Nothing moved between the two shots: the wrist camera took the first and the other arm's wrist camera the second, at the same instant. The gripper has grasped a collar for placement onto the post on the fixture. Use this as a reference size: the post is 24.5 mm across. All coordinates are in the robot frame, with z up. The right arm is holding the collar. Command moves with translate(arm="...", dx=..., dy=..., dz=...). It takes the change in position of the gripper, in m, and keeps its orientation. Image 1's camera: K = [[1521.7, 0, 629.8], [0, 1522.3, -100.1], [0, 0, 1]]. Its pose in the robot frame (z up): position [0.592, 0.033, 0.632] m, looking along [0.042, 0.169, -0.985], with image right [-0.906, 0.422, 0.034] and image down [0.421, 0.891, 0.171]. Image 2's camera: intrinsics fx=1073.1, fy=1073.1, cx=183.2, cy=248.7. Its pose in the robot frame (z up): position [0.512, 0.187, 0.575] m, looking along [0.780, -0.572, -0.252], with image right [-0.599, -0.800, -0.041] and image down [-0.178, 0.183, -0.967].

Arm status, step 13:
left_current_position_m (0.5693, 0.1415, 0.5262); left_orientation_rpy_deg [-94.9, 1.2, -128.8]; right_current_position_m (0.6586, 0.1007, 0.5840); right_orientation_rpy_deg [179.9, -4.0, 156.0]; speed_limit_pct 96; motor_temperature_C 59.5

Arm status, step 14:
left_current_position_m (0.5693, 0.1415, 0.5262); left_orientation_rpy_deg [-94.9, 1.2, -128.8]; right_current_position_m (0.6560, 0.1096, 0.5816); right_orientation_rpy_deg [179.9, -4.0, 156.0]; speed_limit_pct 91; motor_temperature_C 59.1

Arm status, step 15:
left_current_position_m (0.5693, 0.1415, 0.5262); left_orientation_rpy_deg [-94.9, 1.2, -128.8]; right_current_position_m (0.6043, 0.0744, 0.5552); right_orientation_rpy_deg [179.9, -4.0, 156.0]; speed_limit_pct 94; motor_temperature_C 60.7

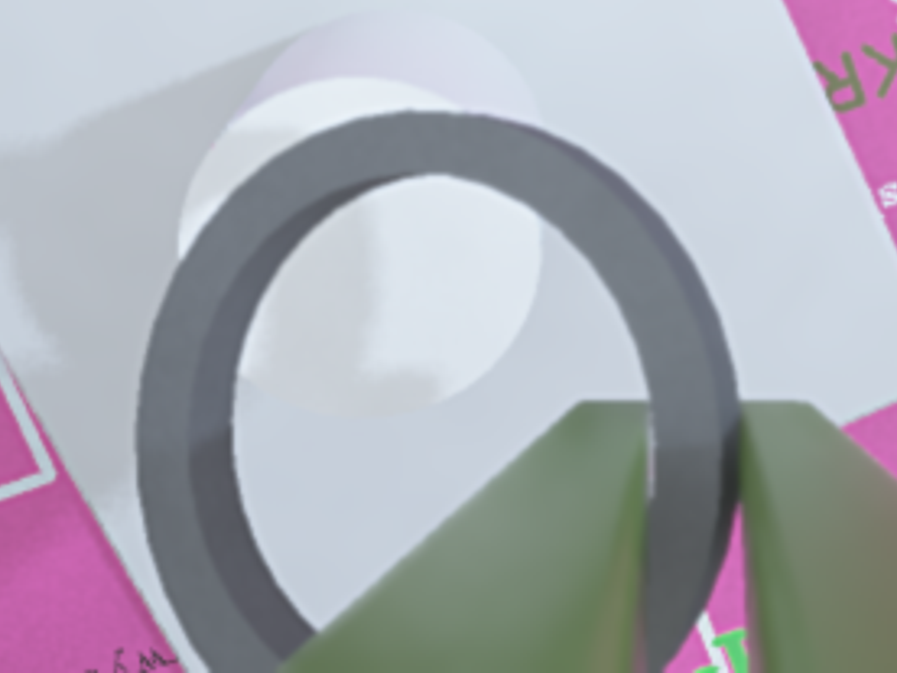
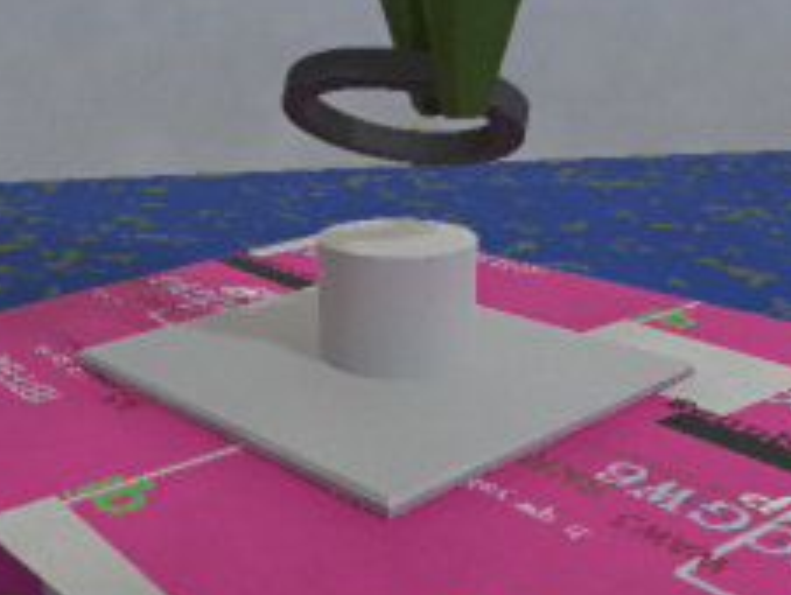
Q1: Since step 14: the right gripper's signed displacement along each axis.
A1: (-0.0517, -0.0352, -0.0264)
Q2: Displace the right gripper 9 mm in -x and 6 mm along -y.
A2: translate(arm="right", dx=-0.0090, dy=-0.0060, dz=0.0000)
